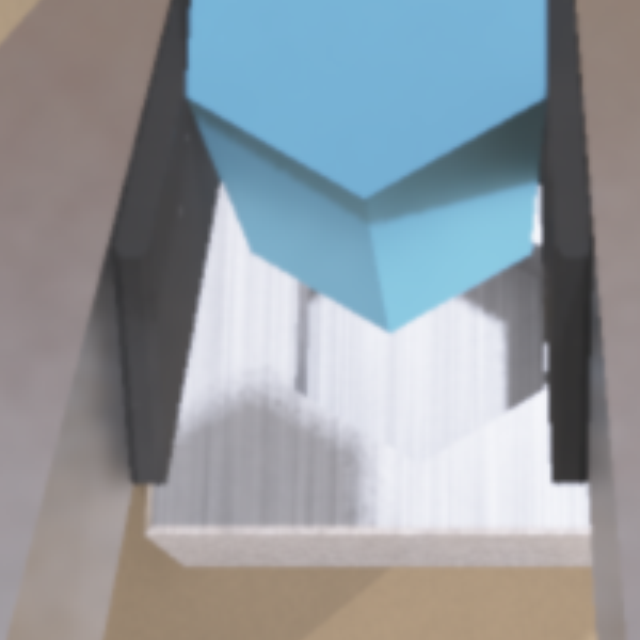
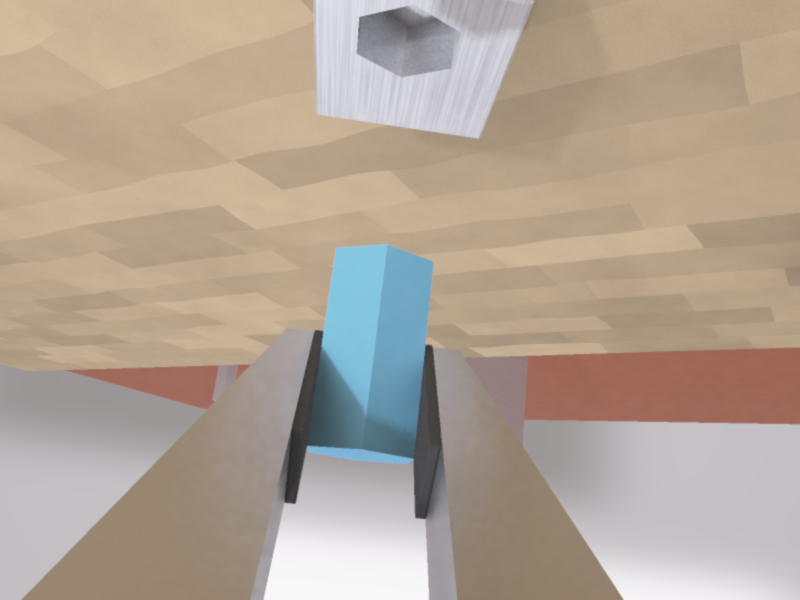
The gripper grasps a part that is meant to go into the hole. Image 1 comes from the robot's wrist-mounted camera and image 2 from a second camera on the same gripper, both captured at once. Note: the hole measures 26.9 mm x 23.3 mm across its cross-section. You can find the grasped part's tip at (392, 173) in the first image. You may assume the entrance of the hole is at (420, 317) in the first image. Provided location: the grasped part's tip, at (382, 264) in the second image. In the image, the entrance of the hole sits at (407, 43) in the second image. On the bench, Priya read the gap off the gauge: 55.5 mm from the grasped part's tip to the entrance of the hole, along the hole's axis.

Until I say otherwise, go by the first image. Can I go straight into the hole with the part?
Yes. It's lined up and straight, so slide it straight in.
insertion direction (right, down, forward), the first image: [0.00, 0.39, 0.92]
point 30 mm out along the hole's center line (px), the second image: (392, 157)
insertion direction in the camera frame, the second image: [0.11, -0.95, 0.31]
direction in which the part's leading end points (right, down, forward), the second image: [0.11, -0.95, 0.30]
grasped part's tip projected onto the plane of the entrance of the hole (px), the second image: (410, 43)
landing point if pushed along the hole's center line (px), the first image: (412, 318)
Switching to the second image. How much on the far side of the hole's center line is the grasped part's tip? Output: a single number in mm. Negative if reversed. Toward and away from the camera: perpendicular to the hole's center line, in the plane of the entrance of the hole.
-0.1
